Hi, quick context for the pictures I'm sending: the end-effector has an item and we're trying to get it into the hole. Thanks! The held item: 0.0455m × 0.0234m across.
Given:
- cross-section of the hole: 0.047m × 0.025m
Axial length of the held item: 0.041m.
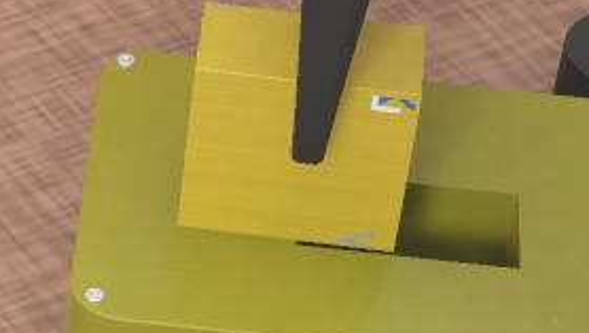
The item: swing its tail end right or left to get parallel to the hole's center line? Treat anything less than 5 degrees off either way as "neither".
neither

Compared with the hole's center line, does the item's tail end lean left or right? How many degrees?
0 degrees

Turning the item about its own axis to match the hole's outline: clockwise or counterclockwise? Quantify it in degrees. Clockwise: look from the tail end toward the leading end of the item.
counterclockwise, 2 degrees
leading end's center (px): (288, 204)
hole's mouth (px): (408, 219)
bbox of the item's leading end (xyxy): [177, 158, 397, 252]
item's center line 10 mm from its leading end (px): (294, 167)
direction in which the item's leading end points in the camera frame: [-0.04, 0.70, 0.71]
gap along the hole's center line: 0 mm
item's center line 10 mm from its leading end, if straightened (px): (294, 167)
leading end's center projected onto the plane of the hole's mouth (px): (288, 205)
